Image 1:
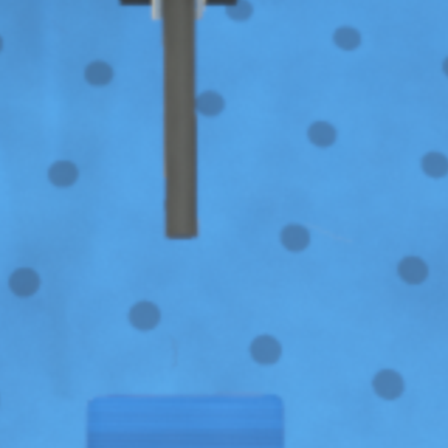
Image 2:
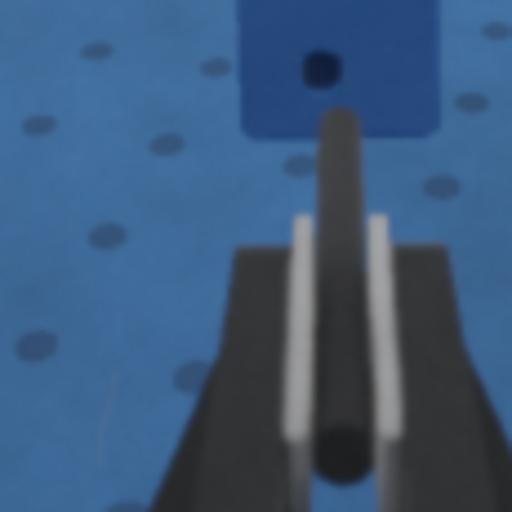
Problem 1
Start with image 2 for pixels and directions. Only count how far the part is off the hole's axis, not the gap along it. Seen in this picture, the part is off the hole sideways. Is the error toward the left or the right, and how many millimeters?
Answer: Toward the right, 2.2 mm
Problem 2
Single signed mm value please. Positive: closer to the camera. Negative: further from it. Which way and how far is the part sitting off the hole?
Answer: 2.1
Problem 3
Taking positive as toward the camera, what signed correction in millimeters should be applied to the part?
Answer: -2.1 mm
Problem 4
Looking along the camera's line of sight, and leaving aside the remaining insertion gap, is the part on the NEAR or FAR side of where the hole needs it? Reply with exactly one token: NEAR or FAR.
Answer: NEAR
